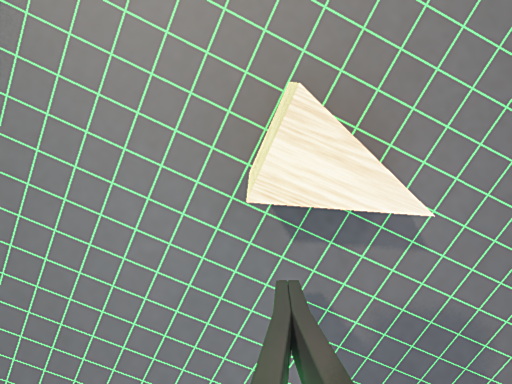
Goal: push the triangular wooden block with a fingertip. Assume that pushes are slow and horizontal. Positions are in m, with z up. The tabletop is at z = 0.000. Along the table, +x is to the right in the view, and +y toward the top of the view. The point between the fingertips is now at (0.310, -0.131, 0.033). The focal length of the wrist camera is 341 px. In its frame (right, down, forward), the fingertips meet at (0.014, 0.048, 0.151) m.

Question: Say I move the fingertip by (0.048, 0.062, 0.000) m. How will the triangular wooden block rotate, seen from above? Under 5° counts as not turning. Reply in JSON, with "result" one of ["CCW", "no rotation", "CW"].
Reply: {"result": "CCW"}
